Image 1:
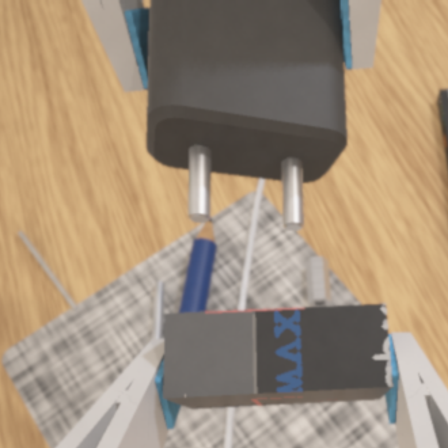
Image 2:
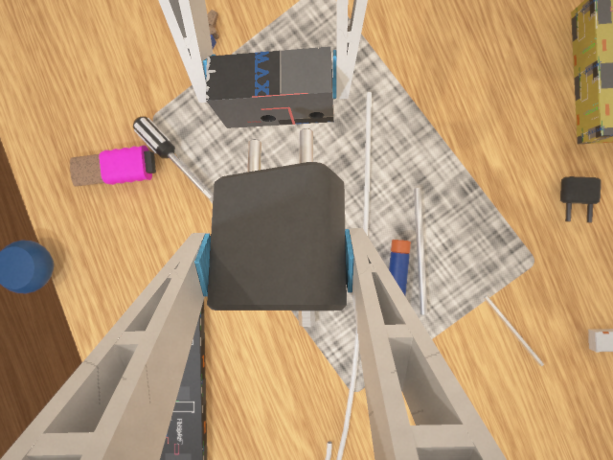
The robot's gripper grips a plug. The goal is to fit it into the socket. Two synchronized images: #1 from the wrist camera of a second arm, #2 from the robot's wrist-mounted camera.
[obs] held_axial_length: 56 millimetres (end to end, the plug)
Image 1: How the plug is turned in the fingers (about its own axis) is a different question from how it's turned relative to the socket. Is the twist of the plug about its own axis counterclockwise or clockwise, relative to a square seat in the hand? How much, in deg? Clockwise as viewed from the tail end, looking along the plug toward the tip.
23° counterclockwise
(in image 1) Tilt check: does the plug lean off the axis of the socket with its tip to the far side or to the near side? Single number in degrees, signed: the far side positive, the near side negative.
4
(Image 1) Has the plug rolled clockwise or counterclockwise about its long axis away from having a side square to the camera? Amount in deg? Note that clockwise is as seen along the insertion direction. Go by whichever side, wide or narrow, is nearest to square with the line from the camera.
11° counterclockwise
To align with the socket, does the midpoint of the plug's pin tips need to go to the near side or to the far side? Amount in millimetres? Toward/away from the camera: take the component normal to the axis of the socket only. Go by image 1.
21.5 mm to the far side
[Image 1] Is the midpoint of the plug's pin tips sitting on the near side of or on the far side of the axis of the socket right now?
near side
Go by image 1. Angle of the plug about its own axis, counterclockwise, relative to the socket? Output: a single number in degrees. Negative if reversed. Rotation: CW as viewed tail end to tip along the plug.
18
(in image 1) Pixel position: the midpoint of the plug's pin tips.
(248, 224)
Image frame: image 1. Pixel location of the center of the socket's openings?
(255, 329)
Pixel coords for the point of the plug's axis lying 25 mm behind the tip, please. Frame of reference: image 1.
(246, 110)
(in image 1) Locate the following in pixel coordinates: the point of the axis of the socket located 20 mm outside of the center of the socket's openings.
(254, 249)
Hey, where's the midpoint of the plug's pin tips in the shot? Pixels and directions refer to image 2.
(279, 136)
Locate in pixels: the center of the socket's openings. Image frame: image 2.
(292, 117)
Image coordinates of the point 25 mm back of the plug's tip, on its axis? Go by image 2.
(278, 209)
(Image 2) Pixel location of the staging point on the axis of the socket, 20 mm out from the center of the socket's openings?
(292, 166)
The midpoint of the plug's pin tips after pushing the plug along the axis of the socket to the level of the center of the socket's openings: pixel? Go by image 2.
(279, 88)
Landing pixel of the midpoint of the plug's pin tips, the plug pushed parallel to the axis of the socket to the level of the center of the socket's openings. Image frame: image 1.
(249, 303)
